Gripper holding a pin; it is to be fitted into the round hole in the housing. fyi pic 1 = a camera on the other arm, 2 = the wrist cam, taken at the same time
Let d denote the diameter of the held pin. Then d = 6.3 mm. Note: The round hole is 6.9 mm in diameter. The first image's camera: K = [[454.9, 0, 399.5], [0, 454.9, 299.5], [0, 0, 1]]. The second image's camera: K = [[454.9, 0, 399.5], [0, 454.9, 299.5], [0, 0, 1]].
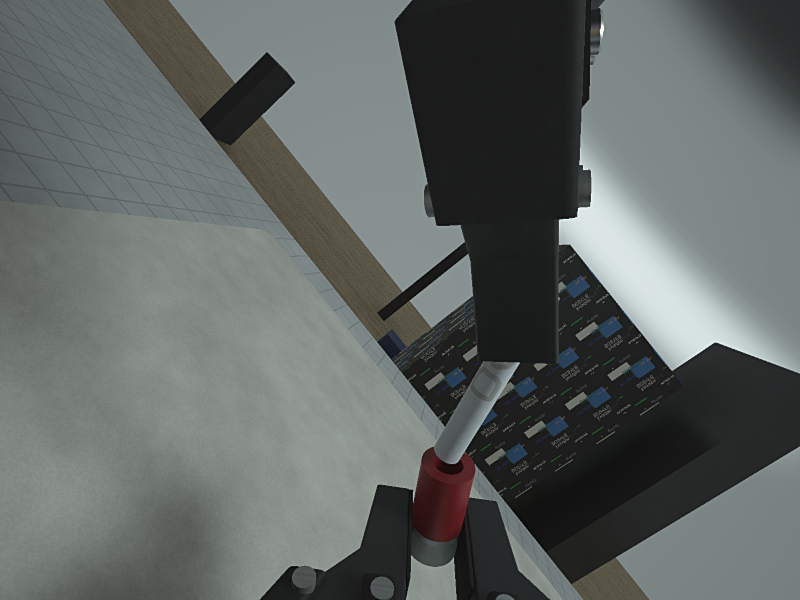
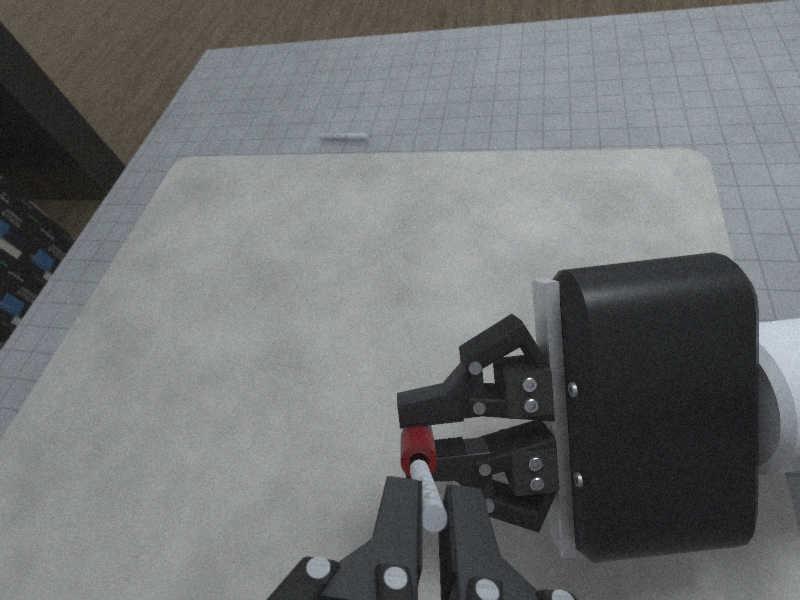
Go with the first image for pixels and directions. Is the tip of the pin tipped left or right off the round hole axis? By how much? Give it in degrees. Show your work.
Tip at (446, 452)
20 mm back along its center line: (486, 386)
If it were straight, that would be at (462, 377)
The difference has a component of 24.9 px right
At about 4.84 px/mm, that's 24.9 / 4.84 = 5.1 mm
Its tail end leans asin(5.1 / 20) = 15° that way, so its tip points left
Answer: left, 15 deg

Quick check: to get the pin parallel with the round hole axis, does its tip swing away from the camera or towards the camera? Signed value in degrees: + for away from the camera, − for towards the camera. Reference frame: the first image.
-1

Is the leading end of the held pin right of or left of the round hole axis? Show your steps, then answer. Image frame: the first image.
Tip at (446, 452), round hole at (448, 463)
Gap along the axis ≈ 2.9 mm
Pushed straight in, it lands at (444, 462)
Its miss has a component of 4.0 px left
Scale that way ≈ 4.42 px/mm
Offset = 4.0 / 4.42 = 0.9 mm
Answer: left

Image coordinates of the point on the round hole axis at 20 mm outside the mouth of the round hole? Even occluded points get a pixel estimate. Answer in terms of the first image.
(464, 389)

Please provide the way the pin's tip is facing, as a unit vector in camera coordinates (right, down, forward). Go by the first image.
[-0.37, 0.83, 0.42]

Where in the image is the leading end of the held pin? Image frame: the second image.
(419, 469)

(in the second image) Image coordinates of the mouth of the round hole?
(418, 462)

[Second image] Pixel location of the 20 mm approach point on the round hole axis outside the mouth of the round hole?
(421, 496)

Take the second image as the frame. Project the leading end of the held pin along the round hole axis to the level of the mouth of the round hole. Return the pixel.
(418, 464)
